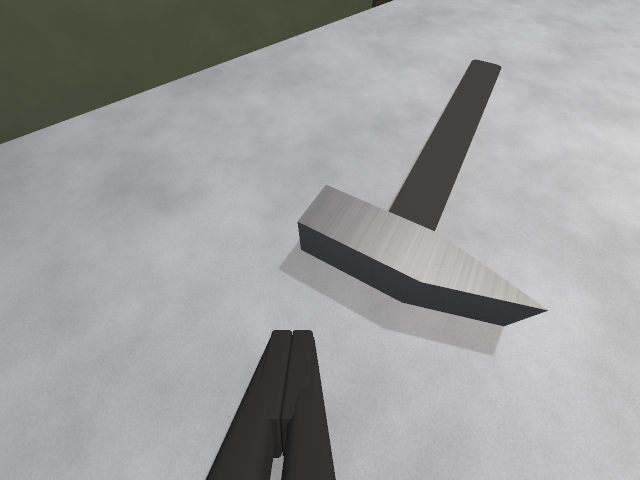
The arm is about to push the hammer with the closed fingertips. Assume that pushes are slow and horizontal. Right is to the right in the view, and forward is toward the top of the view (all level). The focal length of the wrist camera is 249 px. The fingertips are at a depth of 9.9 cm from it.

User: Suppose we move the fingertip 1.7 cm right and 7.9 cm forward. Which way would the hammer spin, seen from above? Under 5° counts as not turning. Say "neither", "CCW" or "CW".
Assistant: CW

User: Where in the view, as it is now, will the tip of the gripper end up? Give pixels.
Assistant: [330, 195]
